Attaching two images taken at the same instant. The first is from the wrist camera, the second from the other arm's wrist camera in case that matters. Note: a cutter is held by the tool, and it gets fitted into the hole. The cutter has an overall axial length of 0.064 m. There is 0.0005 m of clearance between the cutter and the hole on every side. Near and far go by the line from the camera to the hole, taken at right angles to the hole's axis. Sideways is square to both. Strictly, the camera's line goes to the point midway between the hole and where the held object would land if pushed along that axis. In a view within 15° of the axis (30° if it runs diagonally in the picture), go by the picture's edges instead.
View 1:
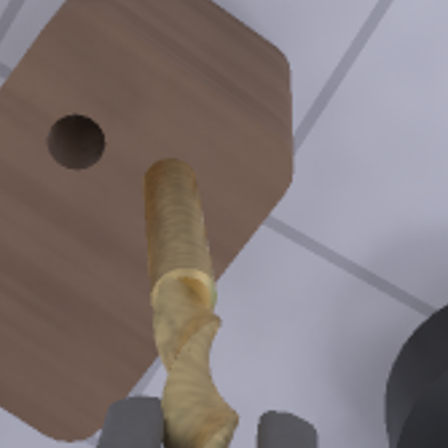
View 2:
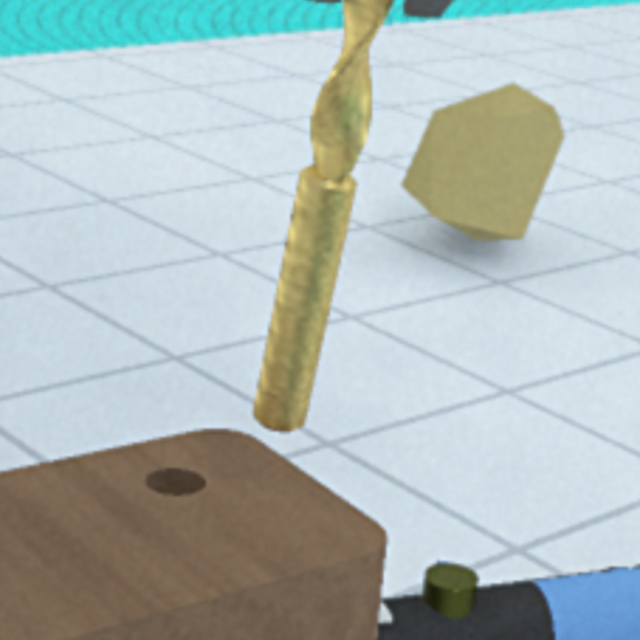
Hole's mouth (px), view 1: (76, 142)
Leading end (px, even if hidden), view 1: (169, 181)
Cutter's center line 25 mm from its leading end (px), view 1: (182, 281)
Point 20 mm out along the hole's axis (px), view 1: (45, 204)
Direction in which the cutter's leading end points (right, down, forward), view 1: [-0.15, -0.24, 0.96]
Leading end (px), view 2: (277, 421)
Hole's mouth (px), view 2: (175, 481)
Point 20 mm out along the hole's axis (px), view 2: (181, 318)
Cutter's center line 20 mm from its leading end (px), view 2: (312, 254)
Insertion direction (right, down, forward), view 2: [-0.08, 0.88, 0.47]
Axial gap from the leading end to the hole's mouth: 10.6 mm
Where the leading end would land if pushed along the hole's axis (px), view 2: (271, 507)
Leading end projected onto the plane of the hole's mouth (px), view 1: (177, 150)

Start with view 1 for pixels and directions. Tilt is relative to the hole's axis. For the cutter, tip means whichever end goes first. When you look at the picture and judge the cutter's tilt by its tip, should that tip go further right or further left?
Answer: The tip should go further right.

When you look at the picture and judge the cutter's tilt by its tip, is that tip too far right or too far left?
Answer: The tip is too far left.

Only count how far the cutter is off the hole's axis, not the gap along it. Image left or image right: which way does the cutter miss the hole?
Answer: Image right
